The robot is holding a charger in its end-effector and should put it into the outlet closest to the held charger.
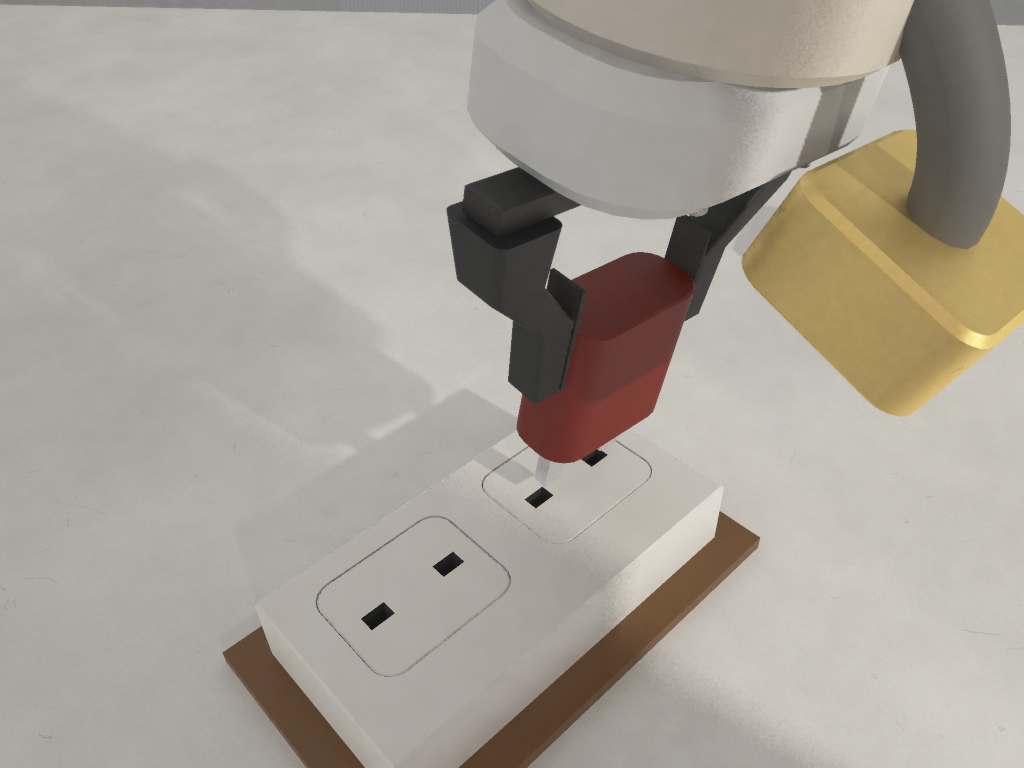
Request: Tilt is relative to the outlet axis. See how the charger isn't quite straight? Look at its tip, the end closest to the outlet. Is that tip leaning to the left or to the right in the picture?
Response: Left

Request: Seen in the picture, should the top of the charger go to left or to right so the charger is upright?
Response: left

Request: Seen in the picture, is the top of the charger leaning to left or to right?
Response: right

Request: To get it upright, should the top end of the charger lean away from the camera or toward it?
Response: away

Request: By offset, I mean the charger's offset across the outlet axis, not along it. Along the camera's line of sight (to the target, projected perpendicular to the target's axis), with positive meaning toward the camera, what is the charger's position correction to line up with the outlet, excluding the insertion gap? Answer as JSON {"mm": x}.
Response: {"mm": 2.7}

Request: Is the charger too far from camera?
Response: Yes

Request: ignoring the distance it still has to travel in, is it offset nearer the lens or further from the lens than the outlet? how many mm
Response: further from the lens, 2.7 mm

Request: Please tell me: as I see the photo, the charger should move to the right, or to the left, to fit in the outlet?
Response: To the left
